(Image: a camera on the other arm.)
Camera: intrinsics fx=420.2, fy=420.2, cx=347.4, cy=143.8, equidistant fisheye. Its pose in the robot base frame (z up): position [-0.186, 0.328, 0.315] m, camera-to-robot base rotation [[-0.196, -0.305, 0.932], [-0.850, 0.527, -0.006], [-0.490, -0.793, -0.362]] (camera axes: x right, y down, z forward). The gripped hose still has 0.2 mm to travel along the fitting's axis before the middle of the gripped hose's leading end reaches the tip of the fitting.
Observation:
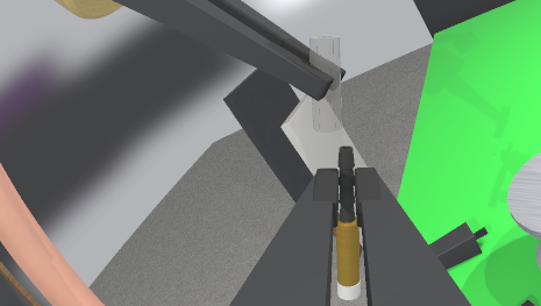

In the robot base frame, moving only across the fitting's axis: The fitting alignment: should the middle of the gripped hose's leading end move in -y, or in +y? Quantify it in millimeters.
2 mm -y
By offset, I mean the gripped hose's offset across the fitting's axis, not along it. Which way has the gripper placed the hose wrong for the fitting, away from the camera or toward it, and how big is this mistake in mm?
Away from the camera, 24 mm.
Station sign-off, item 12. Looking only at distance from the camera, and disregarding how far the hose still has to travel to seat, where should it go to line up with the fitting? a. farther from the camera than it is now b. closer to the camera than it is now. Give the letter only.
b
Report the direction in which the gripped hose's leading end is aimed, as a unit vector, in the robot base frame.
[0.02, 0.48, -0.88]
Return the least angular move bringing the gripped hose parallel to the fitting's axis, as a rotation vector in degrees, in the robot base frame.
[0, 1, 0]
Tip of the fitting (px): (345, 147)
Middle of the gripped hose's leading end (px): (327, 128)
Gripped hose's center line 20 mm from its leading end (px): (325, 77)
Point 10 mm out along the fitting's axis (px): (345, 119)
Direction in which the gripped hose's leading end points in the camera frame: [0.02, 0.94, 0.33]
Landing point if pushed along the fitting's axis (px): (327, 128)
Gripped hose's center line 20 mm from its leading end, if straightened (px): (326, 77)
